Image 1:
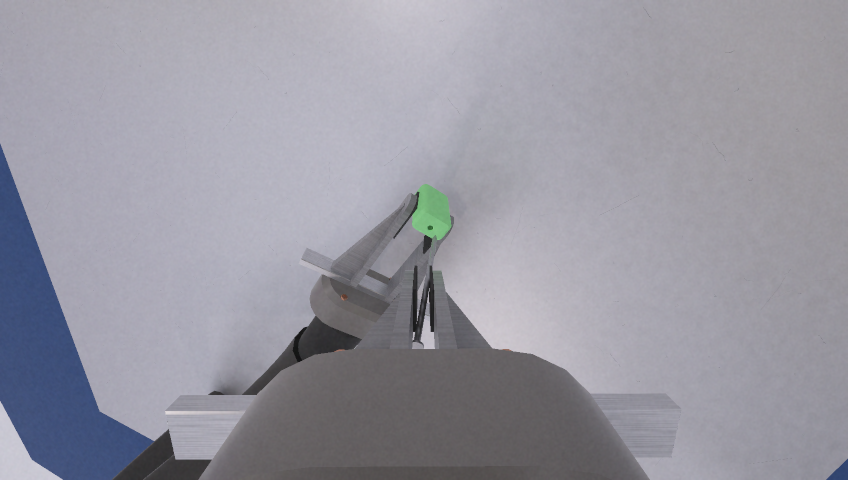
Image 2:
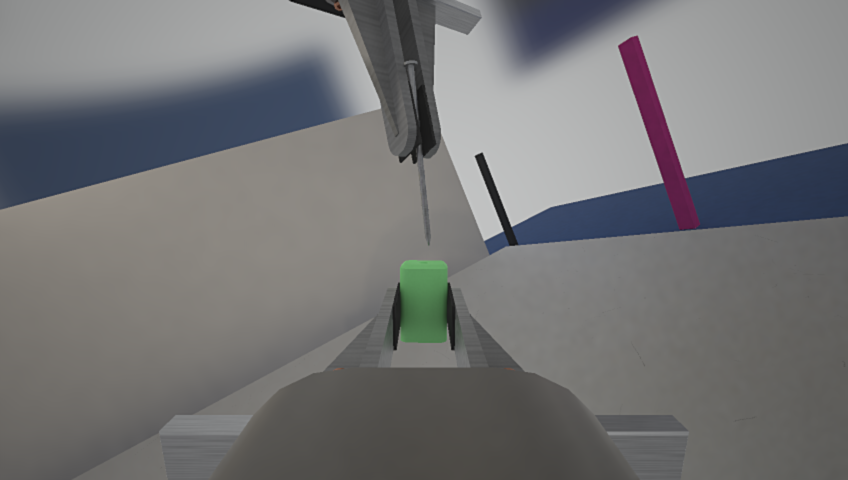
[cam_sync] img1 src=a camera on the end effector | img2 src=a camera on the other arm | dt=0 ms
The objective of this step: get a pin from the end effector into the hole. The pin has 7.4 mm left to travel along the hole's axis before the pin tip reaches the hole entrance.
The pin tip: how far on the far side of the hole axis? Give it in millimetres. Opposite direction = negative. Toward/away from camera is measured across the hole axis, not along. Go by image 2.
1.7

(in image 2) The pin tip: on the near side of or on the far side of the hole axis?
far side

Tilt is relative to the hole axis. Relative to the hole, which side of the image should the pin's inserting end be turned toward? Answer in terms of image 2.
Left

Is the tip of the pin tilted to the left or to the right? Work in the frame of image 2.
The tip is tilted to the right.

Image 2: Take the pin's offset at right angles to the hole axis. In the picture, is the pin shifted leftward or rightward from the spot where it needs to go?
It's shifted rightward.

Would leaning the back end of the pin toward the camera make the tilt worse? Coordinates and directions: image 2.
Yes

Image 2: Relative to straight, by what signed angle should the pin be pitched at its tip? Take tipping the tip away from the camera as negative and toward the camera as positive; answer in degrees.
+4°

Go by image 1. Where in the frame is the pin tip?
(435, 234)

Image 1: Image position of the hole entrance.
(430, 228)

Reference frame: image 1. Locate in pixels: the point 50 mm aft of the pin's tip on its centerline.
(424, 295)

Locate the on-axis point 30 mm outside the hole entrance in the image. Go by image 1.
(431, 259)

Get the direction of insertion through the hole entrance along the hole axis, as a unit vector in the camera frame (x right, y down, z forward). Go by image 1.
[0.00, -0.56, 0.83]

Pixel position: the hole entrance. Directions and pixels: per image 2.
(423, 262)

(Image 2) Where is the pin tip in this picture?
(428, 246)

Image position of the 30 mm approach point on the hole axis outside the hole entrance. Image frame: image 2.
(424, 196)

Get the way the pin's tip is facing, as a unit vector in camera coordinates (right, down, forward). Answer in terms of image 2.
[0.10, 0.98, 0.16]

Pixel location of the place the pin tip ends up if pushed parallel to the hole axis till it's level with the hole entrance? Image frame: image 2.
(428, 262)

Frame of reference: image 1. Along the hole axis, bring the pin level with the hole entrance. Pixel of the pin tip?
(435, 228)
